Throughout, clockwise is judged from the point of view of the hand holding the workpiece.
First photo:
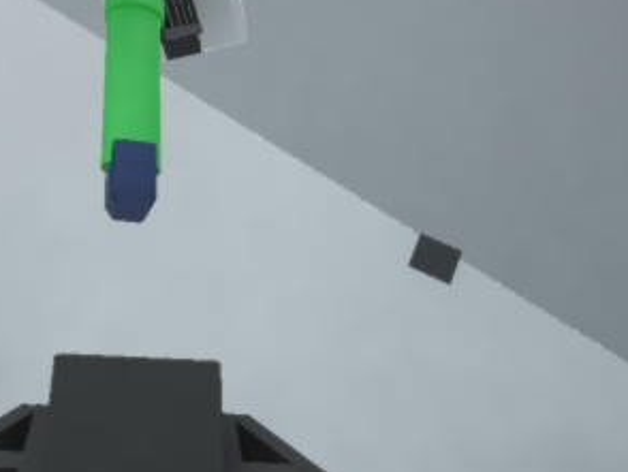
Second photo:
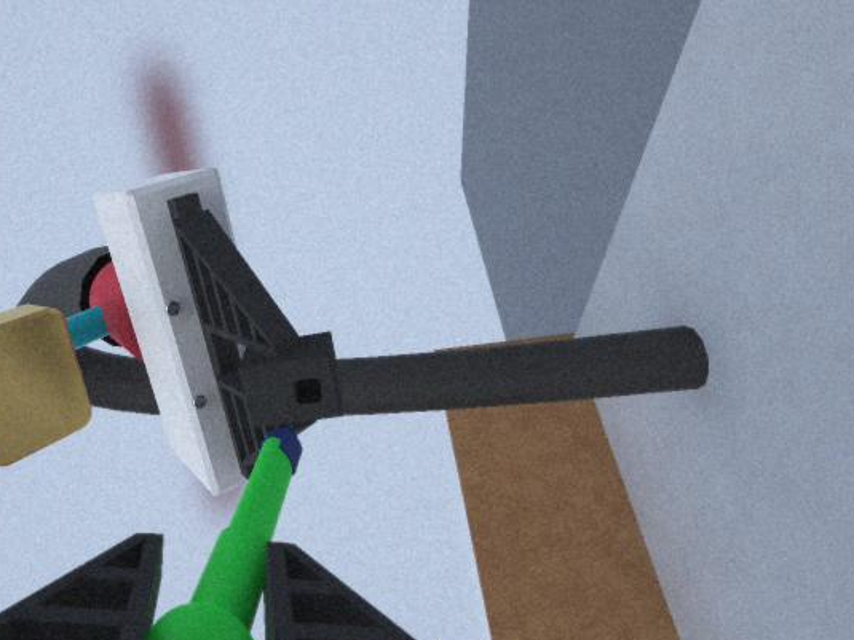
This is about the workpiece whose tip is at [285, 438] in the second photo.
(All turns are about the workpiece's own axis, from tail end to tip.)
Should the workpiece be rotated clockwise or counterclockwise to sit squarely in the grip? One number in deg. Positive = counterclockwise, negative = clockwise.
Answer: -30.5
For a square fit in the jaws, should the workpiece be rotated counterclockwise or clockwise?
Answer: Clockwise
